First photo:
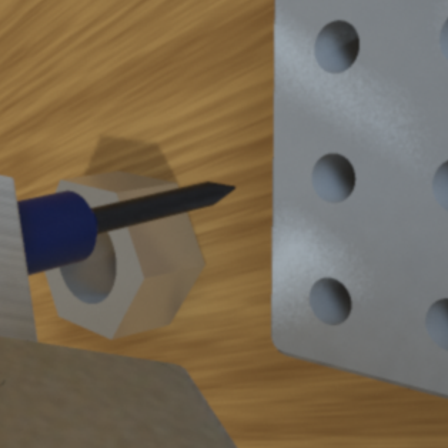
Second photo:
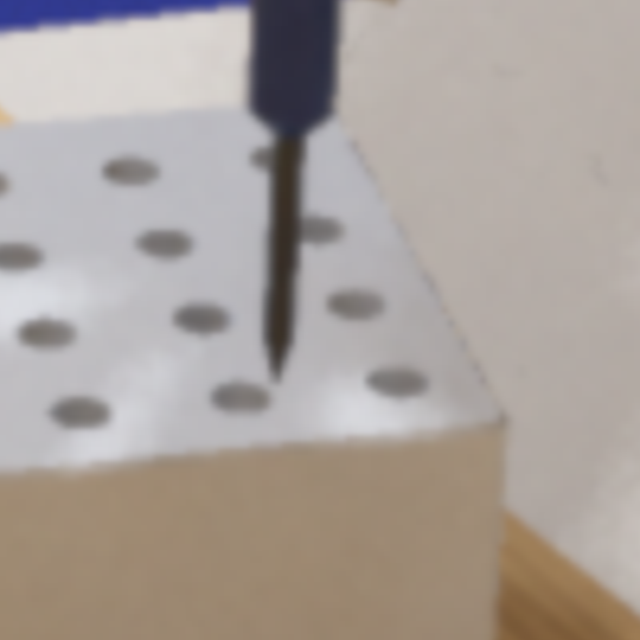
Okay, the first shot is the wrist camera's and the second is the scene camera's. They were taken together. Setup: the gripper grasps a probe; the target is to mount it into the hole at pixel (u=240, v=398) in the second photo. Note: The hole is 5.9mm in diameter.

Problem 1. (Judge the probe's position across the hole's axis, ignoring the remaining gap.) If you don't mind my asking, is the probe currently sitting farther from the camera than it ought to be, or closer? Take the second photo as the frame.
closer
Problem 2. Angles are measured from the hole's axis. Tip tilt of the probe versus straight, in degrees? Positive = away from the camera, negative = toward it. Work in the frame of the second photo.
-3°
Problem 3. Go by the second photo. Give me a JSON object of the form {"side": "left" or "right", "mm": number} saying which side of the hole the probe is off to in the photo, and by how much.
{"side": "right", "mm": 3.2}
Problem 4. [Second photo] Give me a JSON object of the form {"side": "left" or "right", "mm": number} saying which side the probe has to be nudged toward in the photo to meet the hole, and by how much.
{"side": "left", "mm": 3.2}
